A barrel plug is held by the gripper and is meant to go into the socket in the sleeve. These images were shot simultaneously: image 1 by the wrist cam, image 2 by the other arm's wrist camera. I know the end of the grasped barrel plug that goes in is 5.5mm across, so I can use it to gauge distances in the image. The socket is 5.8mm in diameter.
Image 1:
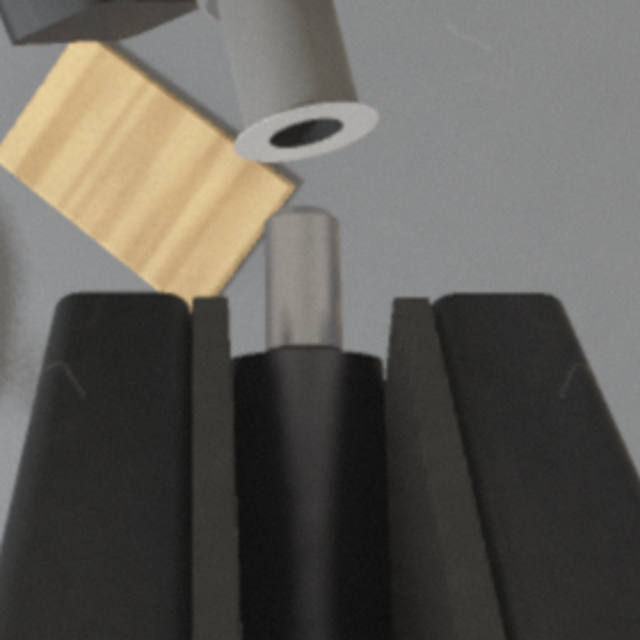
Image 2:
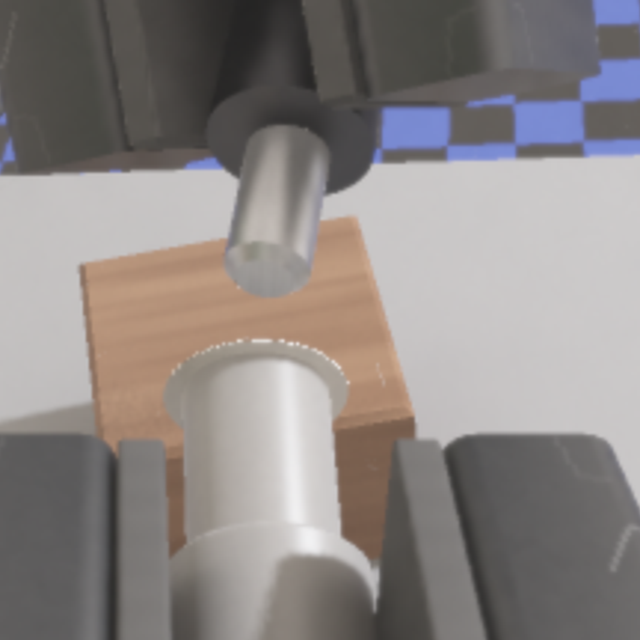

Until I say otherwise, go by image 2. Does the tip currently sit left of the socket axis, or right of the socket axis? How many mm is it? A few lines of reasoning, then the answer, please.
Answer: Tip at (264, 279), socket at (255, 395)
Gap along the axis ≈ 6.7 mm
Pushed straight in, it lands at (270, 368)
Its miss has a component of 16.3 px right
Scale that way ≈ 16.68 px/mm
Offset = 16.3 / 16.68 = 1.0 mm
So: 1.0 mm right
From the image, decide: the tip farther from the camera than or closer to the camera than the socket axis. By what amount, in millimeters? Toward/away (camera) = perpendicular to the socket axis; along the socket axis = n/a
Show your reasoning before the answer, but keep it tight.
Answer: Image 2: tip at (264, 279), socket at (255, 395)
Image 1: tip at (301, 212), socket at (306, 133)
Let g be the gap along the axis, d the offset away from image 2's camera, and s the offset to the right in image 2
s ≈ 1.0 mm
In image 2 it looks 7.1 mm out along the axis: 0.82 g - 0.57 d = 7.1
In image 1 it looks 5.5 mm out along the axis: 0.94 g + 0.32 d + 0.09 s = 5.5
Solving: g = 6.7 mm, d = -2.8 mm
So: 2.8 mm closer
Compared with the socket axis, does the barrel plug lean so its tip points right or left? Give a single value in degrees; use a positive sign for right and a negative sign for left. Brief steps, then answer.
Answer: Tip at (264, 279)
10 mm back along its center line: (287, 155)
If it were straight, that would be at (257, 158)
The difference has a component of 30.6 px right
At about 15.45 px/mm, that's 30.6 / 15.45 = 2.0 mm
Its back end leans asin(2.0 / 10) = 12° that way, so its tip points left
So: -12
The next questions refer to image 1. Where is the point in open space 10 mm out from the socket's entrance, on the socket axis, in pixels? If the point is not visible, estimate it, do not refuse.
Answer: (335, 257)
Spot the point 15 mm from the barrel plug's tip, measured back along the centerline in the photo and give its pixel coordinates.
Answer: (305, 418)
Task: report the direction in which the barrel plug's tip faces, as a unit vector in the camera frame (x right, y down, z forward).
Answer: [0.00, -0.96, 0.27]
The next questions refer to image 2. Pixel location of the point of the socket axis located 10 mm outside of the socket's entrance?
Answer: (248, 266)
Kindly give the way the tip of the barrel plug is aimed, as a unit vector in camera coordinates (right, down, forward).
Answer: [-0.19, 0.80, -0.57]
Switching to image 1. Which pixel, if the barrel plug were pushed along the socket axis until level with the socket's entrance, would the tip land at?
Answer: (281, 127)
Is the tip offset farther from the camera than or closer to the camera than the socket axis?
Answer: closer
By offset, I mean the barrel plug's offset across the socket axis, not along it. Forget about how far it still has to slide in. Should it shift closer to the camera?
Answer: No
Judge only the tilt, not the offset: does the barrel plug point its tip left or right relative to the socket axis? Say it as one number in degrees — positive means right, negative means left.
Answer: 12
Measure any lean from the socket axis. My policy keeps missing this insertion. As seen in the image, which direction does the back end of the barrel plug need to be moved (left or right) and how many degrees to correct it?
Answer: Right, 12 degrees
